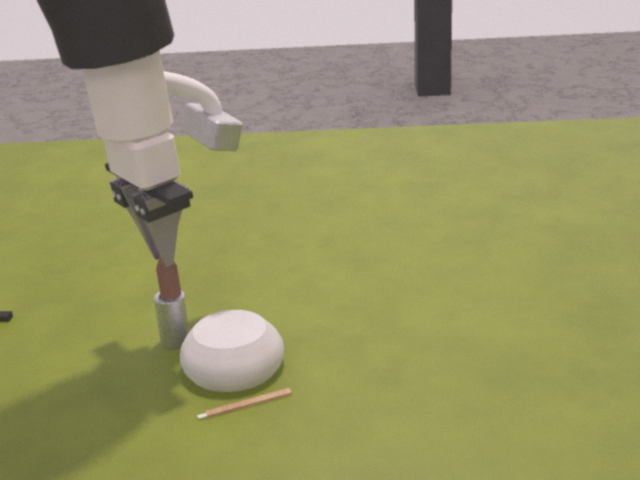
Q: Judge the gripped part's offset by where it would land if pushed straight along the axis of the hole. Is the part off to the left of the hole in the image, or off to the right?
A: It's off to the right.
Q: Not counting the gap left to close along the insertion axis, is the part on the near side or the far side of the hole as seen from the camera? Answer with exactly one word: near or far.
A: near
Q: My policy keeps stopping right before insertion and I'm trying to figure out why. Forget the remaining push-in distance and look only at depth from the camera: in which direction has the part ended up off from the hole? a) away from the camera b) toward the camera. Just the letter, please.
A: b
